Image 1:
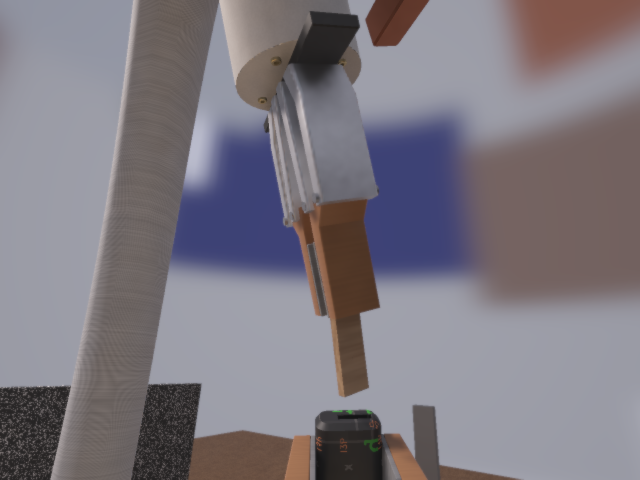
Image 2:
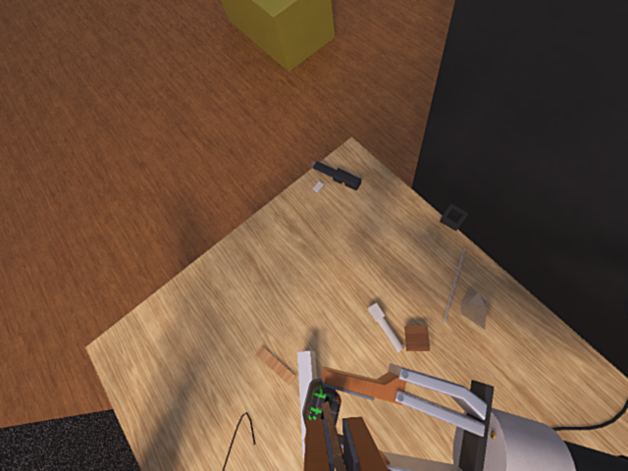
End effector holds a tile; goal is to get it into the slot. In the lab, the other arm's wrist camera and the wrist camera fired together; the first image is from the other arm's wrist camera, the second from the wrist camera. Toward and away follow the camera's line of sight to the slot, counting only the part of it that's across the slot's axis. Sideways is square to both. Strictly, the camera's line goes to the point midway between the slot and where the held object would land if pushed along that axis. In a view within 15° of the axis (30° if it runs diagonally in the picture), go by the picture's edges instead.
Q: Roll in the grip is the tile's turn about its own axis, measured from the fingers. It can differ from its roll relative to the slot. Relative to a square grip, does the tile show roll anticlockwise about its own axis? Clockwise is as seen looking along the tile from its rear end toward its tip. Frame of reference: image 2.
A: Yes

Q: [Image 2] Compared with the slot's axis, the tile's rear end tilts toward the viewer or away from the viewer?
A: Away

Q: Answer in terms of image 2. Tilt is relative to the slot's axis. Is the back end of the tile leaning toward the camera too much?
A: No

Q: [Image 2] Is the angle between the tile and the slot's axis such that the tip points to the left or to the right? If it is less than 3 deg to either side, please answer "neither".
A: Right

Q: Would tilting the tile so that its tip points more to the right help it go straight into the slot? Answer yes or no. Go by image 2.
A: no

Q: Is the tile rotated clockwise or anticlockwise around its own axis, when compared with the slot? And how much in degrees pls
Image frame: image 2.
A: Anticlockwise, 34 deg

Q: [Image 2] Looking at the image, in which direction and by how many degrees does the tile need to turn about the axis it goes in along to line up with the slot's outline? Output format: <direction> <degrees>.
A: clockwise 34
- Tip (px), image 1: (354, 391)
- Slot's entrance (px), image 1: (354, 416)
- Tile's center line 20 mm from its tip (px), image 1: (349, 348)
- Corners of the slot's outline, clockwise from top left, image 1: (337, 414), (370, 413), (372, 418), (338, 418)
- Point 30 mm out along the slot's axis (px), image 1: (353, 351)
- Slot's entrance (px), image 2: (326, 410)
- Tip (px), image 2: (328, 415)
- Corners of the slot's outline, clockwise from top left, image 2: (326, 396), (332, 398), (326, 424), (319, 422)
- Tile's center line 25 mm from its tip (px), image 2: (332, 432)
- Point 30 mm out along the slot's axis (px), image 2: (333, 424)
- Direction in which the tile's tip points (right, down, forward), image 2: [-0.04, 0.15, 0.99]
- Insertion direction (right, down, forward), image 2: [-0.10, 0.24, 0.97]
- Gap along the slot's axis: 11 mm
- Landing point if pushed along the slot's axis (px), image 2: (326, 410)
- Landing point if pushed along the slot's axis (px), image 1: (354, 416)

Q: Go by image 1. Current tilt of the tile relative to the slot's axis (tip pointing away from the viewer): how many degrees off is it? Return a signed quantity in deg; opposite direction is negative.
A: -1
